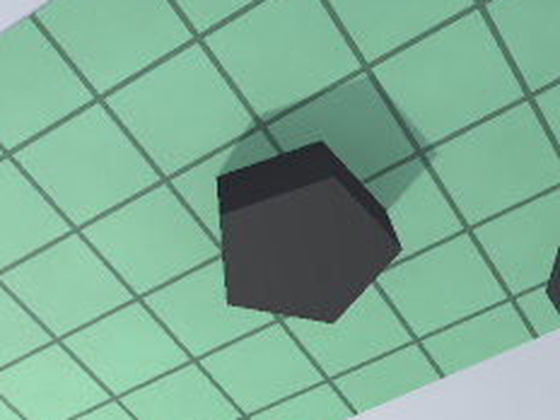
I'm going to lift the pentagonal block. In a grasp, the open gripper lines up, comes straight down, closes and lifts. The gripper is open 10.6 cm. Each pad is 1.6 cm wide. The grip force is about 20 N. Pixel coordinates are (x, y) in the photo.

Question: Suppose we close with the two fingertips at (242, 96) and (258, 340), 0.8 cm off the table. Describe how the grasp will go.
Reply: It's held firmly, and lifts cleanly.
